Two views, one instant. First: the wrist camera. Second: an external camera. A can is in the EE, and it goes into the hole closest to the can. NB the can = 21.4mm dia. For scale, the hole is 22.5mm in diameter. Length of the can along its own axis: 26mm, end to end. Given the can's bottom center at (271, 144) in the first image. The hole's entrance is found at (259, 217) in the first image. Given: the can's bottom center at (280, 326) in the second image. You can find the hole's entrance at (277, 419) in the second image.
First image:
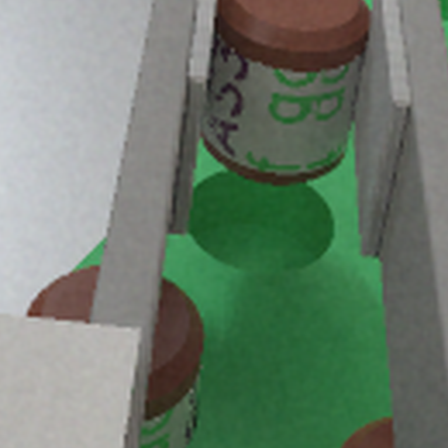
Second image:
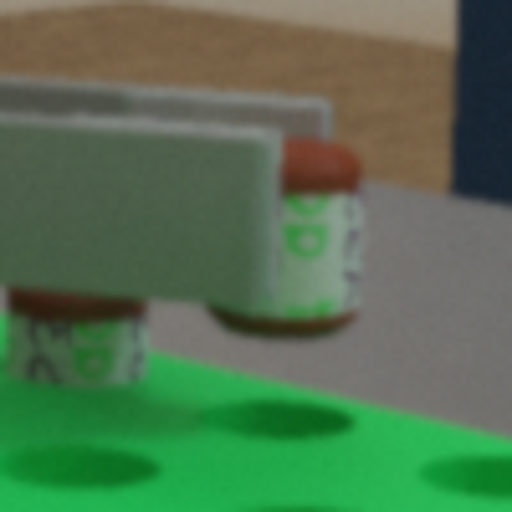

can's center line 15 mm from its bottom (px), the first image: (285, 58)
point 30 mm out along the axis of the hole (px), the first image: (287, 49)
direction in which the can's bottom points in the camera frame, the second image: [-0.01, 0.98, 0.19]
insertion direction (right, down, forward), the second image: [-0.01, 0.98, 0.19]
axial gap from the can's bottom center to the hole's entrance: 13 mm
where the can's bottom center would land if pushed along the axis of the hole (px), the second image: (277, 419)
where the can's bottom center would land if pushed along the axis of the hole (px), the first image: (259, 217)
